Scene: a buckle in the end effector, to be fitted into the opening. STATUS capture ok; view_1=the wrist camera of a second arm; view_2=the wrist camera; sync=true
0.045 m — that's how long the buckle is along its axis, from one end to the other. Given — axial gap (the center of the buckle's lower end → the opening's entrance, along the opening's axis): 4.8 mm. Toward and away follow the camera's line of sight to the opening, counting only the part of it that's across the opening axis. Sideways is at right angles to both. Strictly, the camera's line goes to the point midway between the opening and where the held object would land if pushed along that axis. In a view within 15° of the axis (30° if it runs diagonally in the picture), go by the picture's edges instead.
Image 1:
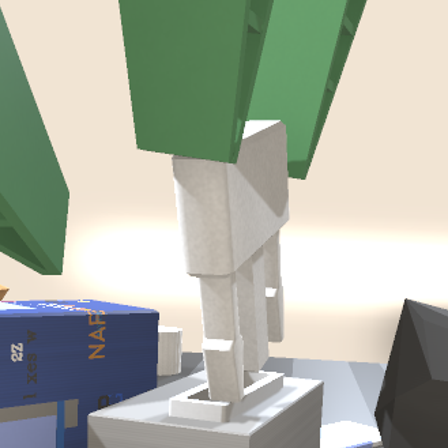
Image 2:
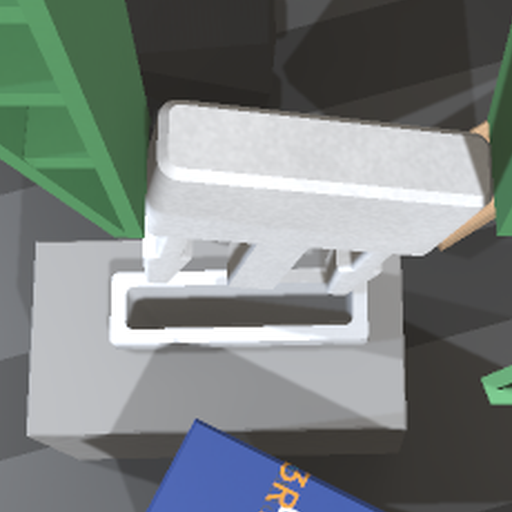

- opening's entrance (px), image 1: (233, 384)
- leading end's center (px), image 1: (250, 365)
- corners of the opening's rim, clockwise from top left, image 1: (184, 398), (244, 371), (272, 374), (218, 402)
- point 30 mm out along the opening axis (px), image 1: (239, 237)
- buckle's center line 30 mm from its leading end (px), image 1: (240, 217)
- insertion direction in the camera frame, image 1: [-0.05, 0.99, 0.14]
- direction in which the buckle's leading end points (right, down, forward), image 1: [0.05, 0.91, 0.42]
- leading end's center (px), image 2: (249, 269)
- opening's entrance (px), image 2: (238, 305)
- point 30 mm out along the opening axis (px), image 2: (211, 241)
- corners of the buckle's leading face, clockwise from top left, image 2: (146, 242), (347, 257), (347, 295), (145, 282)
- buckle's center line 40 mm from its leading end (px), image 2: (323, 168)
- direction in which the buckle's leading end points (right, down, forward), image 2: [-0.28, 0.21, 0.94]
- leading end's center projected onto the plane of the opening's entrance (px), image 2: (252, 278)
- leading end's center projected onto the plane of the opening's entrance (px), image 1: (248, 388)

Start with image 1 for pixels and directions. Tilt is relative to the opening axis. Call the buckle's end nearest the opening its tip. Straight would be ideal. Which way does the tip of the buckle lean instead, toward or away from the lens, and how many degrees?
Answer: Away from the lens, 16.6°

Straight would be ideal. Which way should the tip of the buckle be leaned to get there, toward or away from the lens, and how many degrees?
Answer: Toward the lens, 16.6°

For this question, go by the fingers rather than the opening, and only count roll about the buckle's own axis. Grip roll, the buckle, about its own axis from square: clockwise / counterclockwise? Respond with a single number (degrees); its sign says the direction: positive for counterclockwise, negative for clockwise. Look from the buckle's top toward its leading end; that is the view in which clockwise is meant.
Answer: 0.1

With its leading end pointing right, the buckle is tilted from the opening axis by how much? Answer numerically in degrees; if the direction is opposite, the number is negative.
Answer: 6.1

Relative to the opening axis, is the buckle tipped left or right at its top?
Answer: left

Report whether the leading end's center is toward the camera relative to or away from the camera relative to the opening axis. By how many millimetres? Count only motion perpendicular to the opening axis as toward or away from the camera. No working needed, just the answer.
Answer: toward, 3.3 mm

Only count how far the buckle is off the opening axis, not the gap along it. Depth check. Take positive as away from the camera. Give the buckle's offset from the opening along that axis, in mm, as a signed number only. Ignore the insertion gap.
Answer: -3.3

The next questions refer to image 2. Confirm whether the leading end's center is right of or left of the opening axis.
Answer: right

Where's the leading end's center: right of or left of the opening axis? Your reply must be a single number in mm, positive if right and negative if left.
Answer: 3.4
